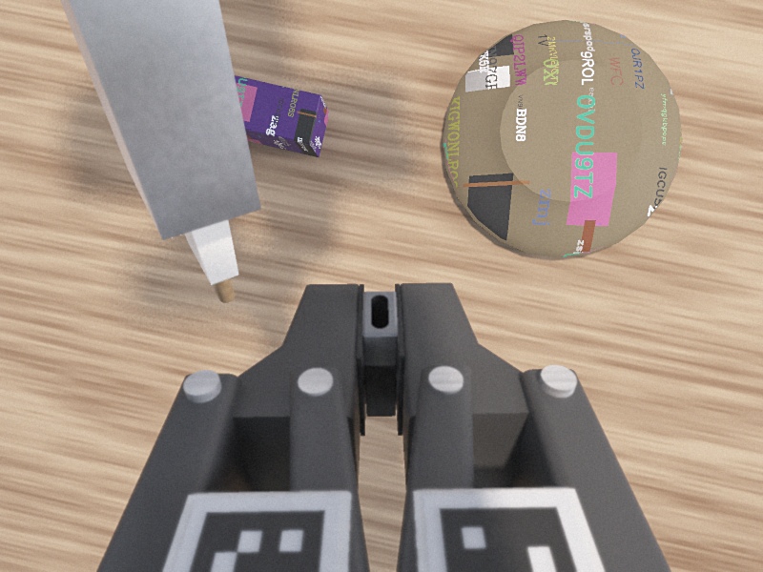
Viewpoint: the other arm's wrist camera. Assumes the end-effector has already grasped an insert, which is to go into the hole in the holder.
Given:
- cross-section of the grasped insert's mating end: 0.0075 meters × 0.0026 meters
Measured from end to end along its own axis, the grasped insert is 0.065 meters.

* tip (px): (222, 289)
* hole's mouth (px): (379, 311)
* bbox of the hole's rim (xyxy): [370, 294, 389, 328]
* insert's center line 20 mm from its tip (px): (189, 184)
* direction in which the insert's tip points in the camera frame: [0.00, 0.73, 0.68]
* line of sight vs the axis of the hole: 45°
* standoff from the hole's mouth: 2.1 mm
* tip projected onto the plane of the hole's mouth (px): (225, 298)

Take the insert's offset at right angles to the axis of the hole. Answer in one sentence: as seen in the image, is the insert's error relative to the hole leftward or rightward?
Its error is leftward.

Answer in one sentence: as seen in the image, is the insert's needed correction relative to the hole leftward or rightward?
Its needed correction is rightward.

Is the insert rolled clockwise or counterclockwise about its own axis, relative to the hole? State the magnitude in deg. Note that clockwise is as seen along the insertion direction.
31° counterclockwise

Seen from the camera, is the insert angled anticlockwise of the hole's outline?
Yes

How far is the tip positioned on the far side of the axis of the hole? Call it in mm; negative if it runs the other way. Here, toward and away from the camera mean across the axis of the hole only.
9.3

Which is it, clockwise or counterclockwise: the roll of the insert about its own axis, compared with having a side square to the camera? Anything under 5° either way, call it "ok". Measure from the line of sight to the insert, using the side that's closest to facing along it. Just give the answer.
counterclockwise
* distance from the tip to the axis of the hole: 26.7 mm
